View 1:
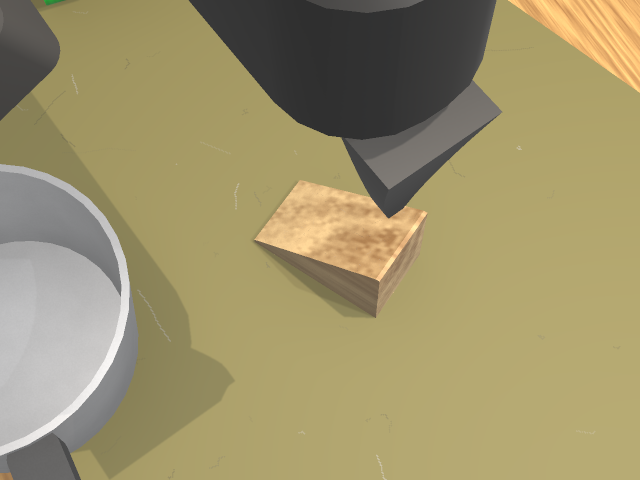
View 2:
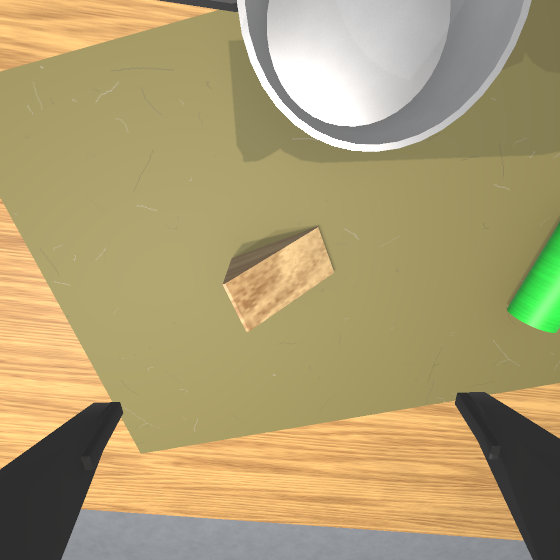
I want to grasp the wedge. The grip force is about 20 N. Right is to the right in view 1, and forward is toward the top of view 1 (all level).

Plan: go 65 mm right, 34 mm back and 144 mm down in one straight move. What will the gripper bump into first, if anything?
The wedge
